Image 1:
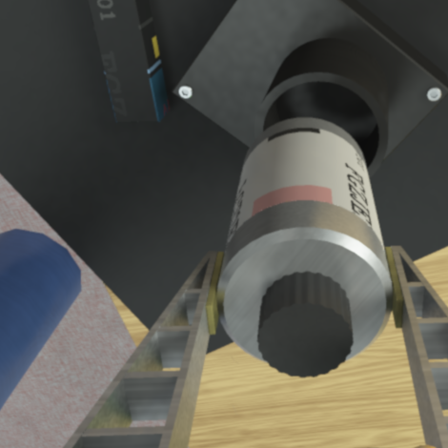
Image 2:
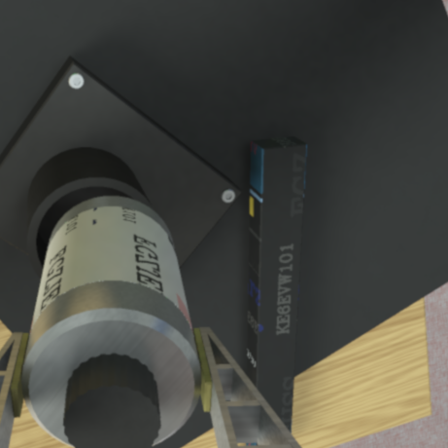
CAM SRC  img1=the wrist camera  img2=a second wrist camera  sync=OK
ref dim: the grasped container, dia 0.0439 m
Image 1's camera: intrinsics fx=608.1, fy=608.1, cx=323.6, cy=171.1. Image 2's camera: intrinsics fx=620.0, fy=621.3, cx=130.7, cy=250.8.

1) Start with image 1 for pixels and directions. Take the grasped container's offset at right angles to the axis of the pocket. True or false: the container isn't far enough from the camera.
False
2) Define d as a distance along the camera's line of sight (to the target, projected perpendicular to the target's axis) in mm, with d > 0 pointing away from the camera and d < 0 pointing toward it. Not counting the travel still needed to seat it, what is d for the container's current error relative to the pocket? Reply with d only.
5.3
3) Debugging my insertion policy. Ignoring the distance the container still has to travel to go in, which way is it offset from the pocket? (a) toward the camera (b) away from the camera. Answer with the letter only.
b
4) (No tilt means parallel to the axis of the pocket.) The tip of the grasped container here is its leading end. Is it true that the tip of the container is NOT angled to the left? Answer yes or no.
no
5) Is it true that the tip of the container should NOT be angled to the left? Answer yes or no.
yes
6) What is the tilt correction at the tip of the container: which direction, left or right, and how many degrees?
Right, 6°
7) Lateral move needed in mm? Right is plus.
2.6 mm
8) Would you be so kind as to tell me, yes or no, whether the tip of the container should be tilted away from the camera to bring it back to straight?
No
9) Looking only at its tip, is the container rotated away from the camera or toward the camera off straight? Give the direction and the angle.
Away from the camera, 4°
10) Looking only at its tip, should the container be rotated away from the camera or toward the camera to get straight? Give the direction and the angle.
Toward the camera, 4°
